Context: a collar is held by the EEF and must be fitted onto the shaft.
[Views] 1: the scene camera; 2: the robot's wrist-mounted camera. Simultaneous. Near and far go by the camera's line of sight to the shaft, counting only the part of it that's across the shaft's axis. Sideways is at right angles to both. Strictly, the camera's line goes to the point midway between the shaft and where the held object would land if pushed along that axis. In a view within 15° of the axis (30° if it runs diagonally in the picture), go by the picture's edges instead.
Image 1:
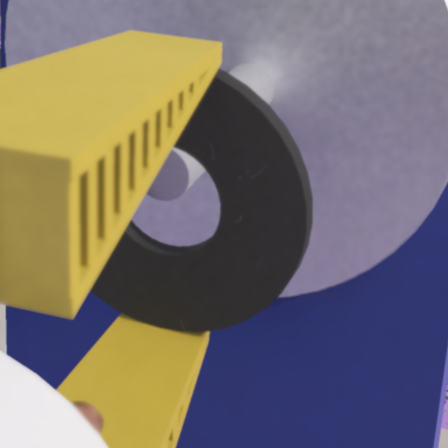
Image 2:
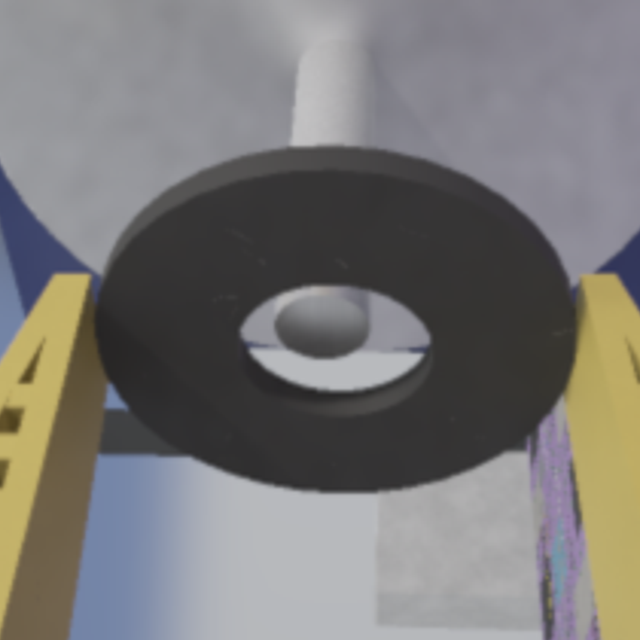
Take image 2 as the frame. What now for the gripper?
It's lined up and straight, so push it straight on.
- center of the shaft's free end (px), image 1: (161, 173)
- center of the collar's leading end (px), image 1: (171, 192)
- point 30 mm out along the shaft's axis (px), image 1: (93, 238)
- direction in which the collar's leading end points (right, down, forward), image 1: [0.43, -0.35, 0.83]
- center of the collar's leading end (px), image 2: (336, 328)
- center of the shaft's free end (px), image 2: (322, 328)
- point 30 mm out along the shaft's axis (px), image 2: (309, 541)
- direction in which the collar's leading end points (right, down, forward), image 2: [0.04, -0.74, 0.67]
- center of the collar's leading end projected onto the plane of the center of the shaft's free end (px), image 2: (337, 307)
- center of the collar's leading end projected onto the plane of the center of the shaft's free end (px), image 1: (178, 185)
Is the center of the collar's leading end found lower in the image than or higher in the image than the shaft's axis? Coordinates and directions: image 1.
lower
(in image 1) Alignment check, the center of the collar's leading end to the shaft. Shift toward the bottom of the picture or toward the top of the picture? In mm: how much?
4.0 mm up
